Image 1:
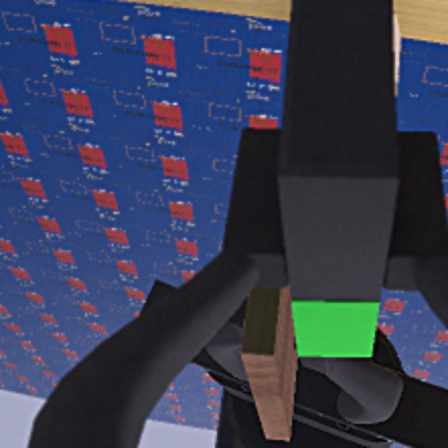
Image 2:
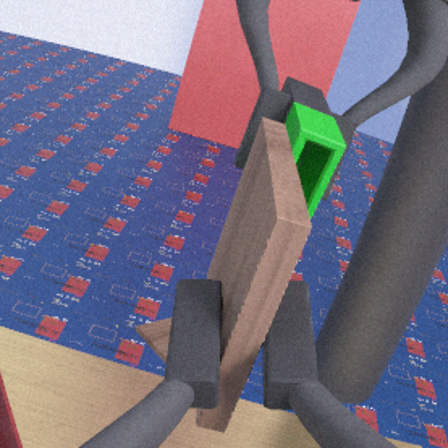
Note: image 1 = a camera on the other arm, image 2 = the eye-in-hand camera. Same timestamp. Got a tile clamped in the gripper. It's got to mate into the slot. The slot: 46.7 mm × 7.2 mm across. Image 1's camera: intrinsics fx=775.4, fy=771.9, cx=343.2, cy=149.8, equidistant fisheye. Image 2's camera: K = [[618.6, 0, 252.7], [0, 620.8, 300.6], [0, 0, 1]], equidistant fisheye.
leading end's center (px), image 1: (270, 241)
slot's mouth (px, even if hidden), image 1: (337, 224)
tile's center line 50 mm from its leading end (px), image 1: (284, 340)
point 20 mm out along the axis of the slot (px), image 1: (336, 269)
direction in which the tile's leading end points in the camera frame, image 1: [0.02, -0.58, -0.81]
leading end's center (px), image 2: (244, 201)
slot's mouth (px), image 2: (283, 223)
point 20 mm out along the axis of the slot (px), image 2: (287, 261)
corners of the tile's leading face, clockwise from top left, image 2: (262, 116), (285, 124), (228, 278), (207, 272)
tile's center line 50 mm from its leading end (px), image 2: (246, 305)
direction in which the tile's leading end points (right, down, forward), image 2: [-0.02, -0.52, 0.85]
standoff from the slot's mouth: 1.8 mm
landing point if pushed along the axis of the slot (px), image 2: (244, 198)
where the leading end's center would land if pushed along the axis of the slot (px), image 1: (270, 237)

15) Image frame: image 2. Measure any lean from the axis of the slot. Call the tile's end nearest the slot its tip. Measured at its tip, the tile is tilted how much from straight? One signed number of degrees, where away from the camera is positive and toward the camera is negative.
+2°

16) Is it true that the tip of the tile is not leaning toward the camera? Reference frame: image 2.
Yes

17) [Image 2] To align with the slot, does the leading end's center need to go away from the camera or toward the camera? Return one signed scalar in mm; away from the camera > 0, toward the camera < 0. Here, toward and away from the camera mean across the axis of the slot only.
7.8

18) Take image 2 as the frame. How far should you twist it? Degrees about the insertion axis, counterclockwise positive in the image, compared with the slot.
-3

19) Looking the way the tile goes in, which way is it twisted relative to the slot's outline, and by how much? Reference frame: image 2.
Counterclockwise, 3°

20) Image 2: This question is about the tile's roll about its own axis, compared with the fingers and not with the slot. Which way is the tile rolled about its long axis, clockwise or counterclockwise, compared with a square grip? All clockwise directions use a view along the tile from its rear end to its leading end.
clockwise

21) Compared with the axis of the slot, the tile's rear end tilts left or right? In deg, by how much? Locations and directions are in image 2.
right, 1°

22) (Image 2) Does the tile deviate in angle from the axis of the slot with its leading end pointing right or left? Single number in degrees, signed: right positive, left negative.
-1
